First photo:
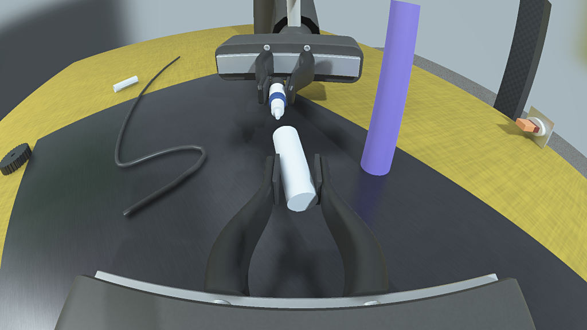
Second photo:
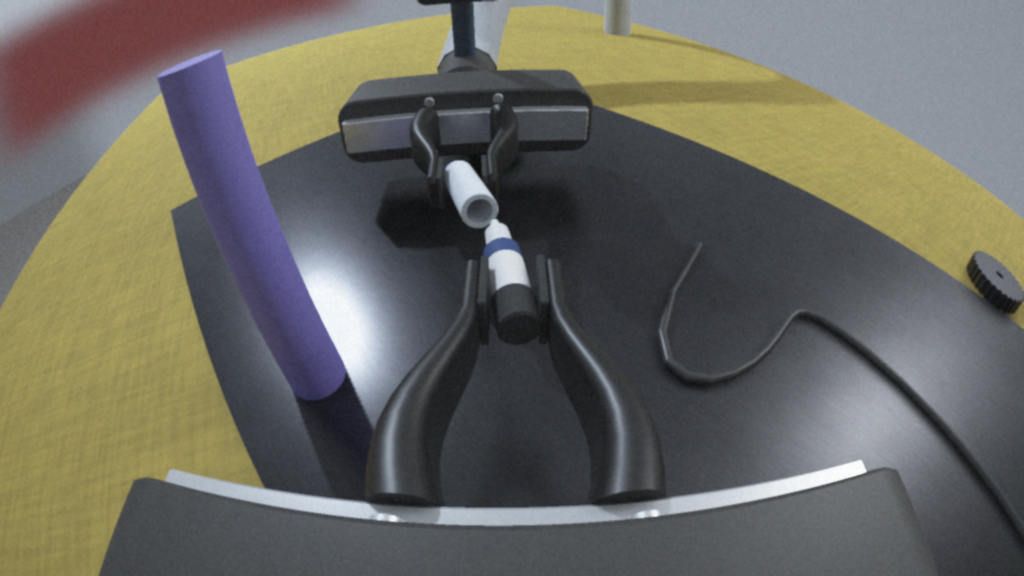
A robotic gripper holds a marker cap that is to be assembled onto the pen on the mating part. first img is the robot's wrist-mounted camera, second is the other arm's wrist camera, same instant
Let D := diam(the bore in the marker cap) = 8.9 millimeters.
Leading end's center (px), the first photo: (285, 135)
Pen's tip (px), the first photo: (277, 117)
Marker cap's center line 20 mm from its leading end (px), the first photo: (292, 164)
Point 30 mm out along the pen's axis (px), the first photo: (278, 152)
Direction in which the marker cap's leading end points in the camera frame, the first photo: [-0.19, -0.72, 0.66]
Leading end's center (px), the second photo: (479, 211)
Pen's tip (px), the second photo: (494, 222)
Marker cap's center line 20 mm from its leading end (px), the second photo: (468, 191)
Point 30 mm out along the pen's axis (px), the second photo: (484, 180)
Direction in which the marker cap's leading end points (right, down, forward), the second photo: [0.28, 0.52, -0.81]
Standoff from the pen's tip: 13 mm
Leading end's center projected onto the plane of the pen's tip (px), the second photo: (483, 231)
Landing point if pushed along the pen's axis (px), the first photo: (284, 121)
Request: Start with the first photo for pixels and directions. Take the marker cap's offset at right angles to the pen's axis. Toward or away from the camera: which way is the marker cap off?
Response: Away from the camera
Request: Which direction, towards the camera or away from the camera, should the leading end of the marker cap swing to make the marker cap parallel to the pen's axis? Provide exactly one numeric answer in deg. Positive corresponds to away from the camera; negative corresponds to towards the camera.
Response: 6
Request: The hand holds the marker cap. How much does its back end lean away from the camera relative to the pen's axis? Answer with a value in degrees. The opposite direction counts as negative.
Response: 6
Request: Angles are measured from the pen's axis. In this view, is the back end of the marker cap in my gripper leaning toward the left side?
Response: No
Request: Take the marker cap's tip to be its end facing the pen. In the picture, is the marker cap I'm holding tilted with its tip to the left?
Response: Yes
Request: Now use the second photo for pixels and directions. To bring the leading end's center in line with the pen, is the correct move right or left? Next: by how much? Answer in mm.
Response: Right, 4 mm
